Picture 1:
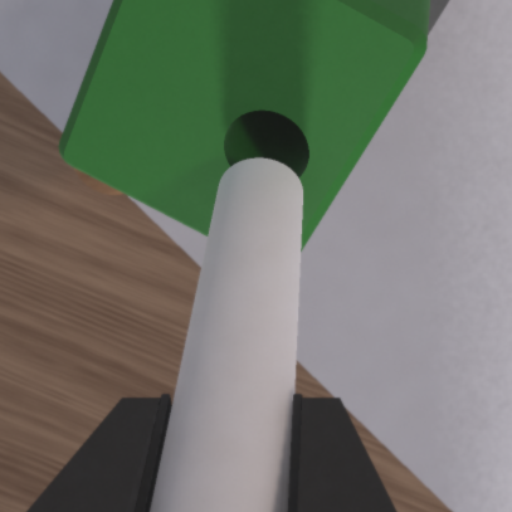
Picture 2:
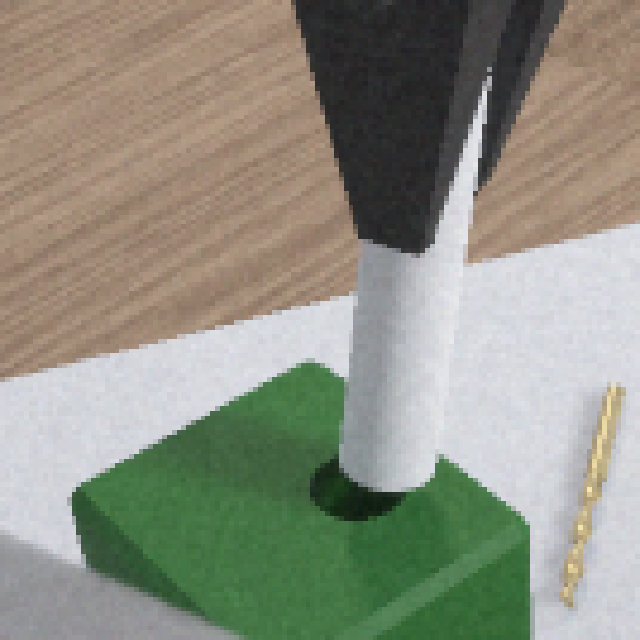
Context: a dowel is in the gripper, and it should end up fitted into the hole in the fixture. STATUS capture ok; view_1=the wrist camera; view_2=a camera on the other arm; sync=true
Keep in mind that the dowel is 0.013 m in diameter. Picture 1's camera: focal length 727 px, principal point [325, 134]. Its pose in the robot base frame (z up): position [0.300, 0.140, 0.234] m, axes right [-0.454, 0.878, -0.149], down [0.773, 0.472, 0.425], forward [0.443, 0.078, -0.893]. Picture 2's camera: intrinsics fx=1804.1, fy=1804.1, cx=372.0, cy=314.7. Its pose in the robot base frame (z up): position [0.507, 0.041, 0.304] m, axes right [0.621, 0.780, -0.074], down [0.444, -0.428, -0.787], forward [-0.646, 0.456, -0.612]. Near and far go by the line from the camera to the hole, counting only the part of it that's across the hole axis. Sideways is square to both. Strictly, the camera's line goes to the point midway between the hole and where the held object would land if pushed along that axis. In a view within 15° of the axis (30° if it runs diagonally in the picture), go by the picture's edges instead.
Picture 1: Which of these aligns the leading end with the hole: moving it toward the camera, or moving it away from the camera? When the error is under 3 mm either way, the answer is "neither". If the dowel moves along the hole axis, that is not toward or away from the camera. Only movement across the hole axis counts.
toward
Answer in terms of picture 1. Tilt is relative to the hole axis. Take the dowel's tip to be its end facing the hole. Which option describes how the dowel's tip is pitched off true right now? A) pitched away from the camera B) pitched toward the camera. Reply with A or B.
B
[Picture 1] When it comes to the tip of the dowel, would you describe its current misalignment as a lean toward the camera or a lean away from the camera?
Toward
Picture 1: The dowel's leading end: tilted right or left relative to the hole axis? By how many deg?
left, 10°
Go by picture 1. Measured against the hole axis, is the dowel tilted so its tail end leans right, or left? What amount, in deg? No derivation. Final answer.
right, 10°
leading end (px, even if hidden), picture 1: [261, 188]
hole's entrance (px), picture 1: [266, 150]
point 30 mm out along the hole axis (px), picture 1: [210, 261]
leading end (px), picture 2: [386, 467]
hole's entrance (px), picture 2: [359, 485]
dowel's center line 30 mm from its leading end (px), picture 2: [409, 278]
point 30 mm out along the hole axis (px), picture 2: [340, 312]
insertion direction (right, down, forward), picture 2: [0.07, 0.79, 0.61]
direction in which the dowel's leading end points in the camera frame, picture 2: [-0.09, 0.84, 0.54]
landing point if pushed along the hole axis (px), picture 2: [388, 492]
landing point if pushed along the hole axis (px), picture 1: [267, 174]
